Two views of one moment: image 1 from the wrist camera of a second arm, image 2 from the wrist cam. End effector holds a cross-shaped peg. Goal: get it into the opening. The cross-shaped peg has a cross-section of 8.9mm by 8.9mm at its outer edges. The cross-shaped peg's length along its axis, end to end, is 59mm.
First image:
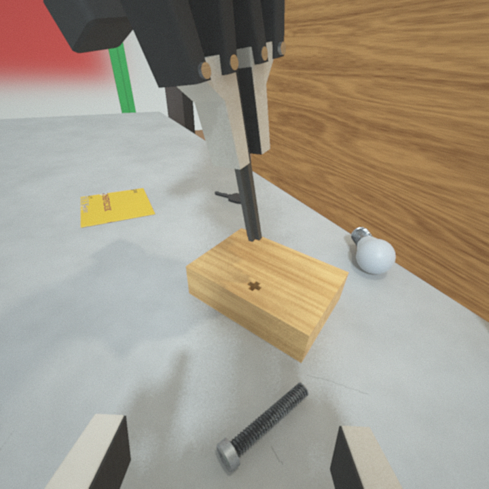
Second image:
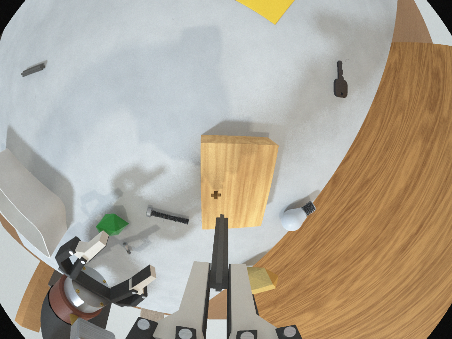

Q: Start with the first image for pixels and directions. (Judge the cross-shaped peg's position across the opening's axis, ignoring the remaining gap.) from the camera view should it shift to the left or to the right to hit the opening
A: to the right
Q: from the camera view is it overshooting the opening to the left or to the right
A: to the left
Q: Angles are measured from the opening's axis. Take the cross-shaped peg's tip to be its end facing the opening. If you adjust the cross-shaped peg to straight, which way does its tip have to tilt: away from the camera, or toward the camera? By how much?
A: Toward the camera, 3.4 degrees
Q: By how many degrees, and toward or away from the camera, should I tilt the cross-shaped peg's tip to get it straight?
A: 3.4 degrees, toward the camera.
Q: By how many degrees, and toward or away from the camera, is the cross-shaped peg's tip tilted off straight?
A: 3.4 degrees, away from the camera.
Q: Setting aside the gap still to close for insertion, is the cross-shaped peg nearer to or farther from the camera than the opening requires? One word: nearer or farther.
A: farther
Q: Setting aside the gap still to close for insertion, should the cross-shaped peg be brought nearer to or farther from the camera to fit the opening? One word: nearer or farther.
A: nearer
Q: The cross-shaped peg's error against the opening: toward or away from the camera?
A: Away
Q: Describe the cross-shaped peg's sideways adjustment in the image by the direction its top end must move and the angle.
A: Right, 10.8°
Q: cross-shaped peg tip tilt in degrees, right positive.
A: 10.8
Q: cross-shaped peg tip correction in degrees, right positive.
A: -10.8
